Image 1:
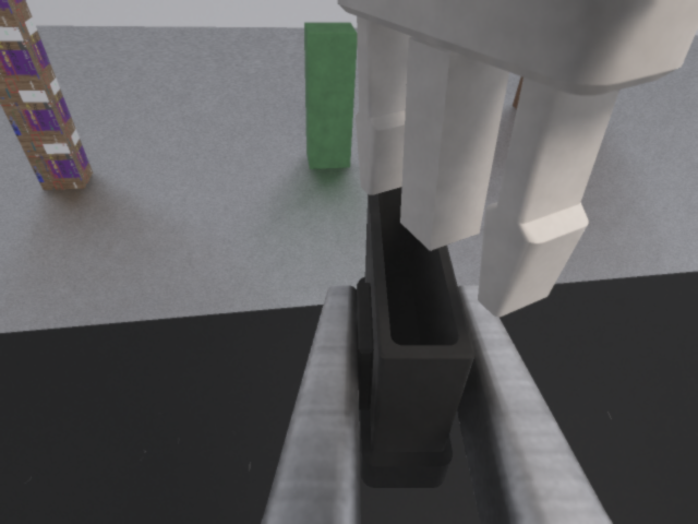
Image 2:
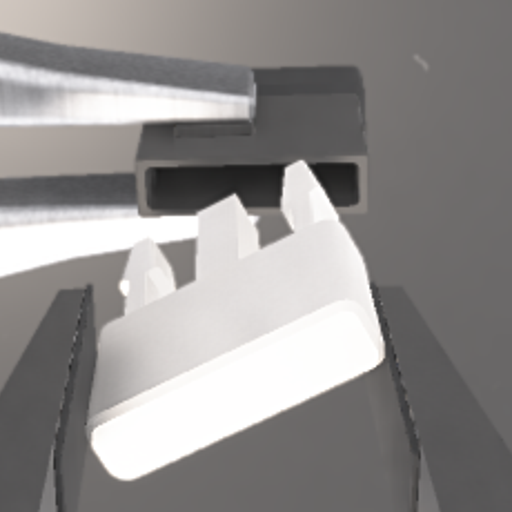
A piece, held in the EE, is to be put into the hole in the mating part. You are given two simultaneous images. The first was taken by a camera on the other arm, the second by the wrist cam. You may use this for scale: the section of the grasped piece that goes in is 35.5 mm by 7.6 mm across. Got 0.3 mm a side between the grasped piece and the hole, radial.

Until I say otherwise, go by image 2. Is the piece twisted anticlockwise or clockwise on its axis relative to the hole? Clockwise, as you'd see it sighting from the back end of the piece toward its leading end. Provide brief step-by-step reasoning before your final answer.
Across its leading end, its midline runs from (143, 262) to (313, 178)
Matched to the hole, that would run from (130, 224) to (324, 216)
So it's rolled about 26° anticlockwise
=> anticlockwise
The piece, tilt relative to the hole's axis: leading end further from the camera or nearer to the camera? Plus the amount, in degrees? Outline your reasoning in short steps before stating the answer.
If it were straight, the piece would be seen about 30° from end-on
It's seen about 28° from end-on
Its back end leans 30 - 28 = 2° nearer to the camera, so its leading end points further from the camera
=> 2° further
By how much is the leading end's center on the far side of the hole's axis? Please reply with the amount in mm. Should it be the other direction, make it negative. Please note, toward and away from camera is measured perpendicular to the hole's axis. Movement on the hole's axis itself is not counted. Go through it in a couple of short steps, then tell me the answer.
Image 2: leading end at (227, 220), hole at (252, 186)
Image 1: leading end at (438, 230), hole at (410, 247)
Let g be the gap along the axis, d the offset away from image 2's camera, and s the offset to the right in image 2
s ≈ -3.9 mm
In image 2 it looks 5.6 mm out along the axis: 0.47 g + 0.88 d + 0.02 s = 5.6
In image 1 it looks 2.7 mm out along the axis: 0.77 g + 0.07 d + 0.64 s = 2.7
Solving: g = 6.5 mm, d = 3.0 mm
=> 3.0
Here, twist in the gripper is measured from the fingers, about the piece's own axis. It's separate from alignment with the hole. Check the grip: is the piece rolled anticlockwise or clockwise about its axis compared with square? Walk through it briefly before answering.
Across its leading end, its midline runs from (143, 262) to (313, 178)
Square in the fingers, that would run from (130, 221) to (324, 219)
So it's rolled about 28° anticlockwise
=> anticlockwise
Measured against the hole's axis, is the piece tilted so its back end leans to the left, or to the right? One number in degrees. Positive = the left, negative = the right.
-3
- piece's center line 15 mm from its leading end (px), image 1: (451, 121)
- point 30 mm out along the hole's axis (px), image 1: (437, 28)
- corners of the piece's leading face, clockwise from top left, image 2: (131, 244), (303, 159), (324, 196), (154, 279)
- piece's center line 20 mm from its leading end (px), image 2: (229, 284)
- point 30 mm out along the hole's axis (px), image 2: (249, 285)
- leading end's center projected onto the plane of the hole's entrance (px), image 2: (228, 201)
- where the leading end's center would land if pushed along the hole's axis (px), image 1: (432, 266)
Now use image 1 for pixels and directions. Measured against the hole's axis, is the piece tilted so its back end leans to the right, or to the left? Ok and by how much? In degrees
3° left
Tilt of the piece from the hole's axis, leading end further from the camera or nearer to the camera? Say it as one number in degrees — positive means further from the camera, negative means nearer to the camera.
-2
